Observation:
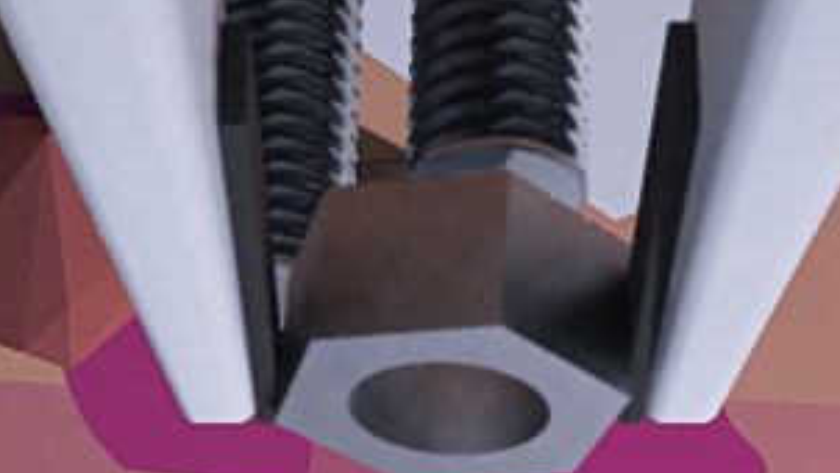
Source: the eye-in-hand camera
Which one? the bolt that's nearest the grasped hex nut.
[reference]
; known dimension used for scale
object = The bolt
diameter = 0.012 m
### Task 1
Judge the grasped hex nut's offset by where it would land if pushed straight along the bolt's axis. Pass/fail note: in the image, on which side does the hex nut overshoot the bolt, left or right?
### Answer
Left
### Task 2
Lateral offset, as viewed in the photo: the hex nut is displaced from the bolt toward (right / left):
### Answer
Left
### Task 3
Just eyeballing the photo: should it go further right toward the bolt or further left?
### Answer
It should go further right.
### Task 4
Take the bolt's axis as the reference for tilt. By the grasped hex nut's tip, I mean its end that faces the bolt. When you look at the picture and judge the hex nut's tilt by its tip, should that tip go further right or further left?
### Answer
The tip should go further left.
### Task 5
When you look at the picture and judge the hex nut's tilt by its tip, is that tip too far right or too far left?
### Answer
The tip is too far right.
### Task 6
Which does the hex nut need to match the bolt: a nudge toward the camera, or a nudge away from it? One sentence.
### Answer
It needs a nudge away from the camera.
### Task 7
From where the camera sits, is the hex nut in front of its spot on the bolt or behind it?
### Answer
in front
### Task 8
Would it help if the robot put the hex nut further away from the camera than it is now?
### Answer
Yes
